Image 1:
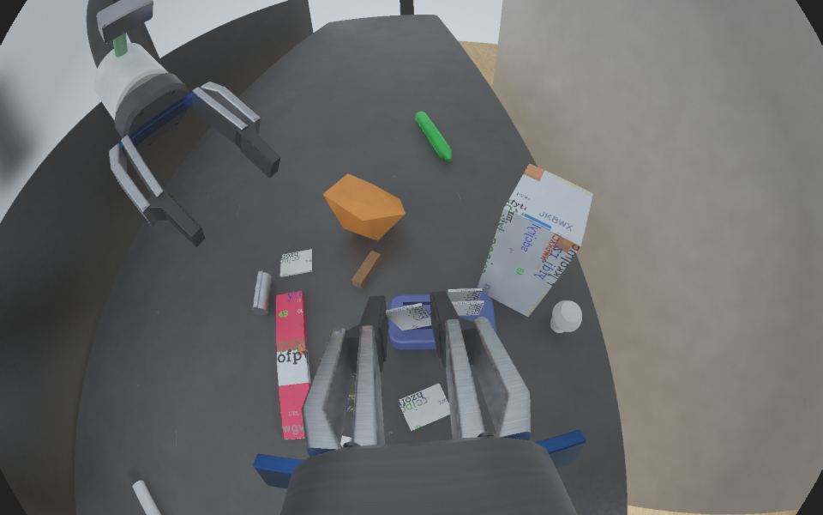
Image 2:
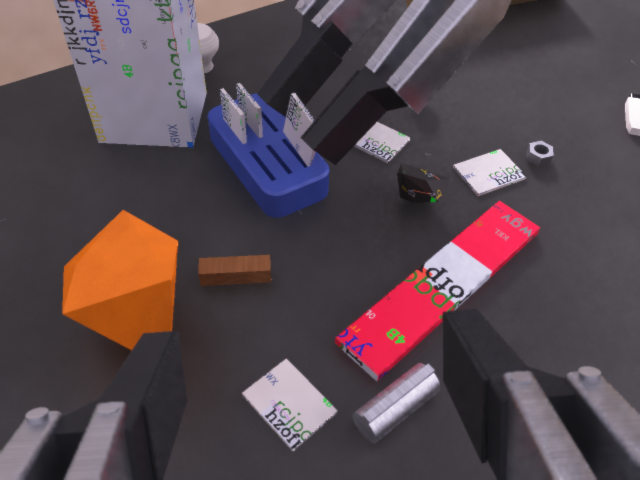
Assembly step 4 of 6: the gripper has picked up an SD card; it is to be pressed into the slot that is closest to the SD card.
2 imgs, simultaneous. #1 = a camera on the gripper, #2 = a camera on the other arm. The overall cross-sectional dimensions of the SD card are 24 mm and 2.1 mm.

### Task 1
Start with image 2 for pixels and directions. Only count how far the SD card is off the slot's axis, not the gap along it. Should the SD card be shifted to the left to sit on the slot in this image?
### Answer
Yes

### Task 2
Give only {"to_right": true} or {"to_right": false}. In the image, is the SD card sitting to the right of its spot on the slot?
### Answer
{"to_right": true}

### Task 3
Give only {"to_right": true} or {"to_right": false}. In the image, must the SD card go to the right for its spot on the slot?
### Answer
{"to_right": false}

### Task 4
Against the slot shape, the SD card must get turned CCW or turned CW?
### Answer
CW

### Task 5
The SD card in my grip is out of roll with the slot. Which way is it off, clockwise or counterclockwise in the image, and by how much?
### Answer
Counterclockwise, by 4°.

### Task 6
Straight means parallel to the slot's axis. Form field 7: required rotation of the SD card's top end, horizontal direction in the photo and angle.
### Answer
Left, 8°

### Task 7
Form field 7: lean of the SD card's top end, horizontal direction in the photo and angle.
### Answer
Right, 8°

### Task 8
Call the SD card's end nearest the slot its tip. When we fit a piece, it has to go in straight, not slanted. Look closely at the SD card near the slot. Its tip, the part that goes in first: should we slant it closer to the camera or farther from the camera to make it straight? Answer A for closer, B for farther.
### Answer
A

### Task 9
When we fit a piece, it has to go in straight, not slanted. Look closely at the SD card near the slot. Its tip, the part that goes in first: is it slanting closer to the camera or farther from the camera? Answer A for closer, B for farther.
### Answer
B

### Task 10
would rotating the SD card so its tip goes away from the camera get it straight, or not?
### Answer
no
